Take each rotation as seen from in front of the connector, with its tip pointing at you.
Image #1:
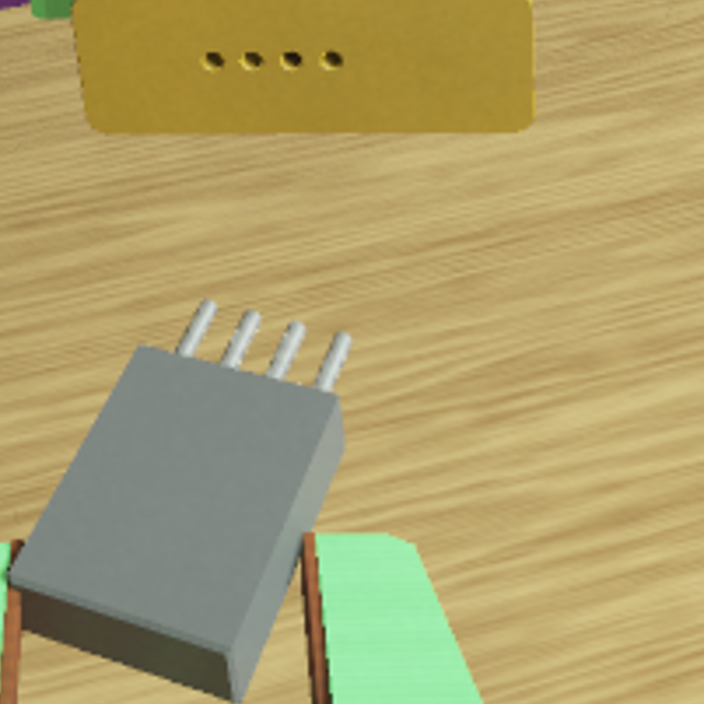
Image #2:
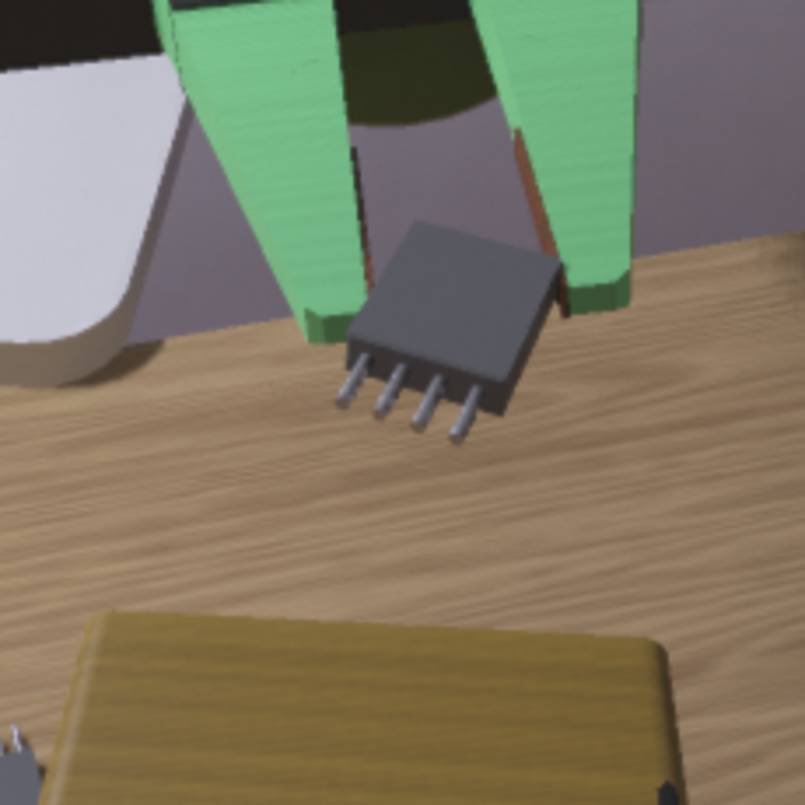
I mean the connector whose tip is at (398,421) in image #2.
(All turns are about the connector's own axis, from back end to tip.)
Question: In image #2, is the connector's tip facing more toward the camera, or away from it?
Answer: toward

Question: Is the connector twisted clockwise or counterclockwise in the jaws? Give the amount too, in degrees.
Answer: clockwise, 8 degrees
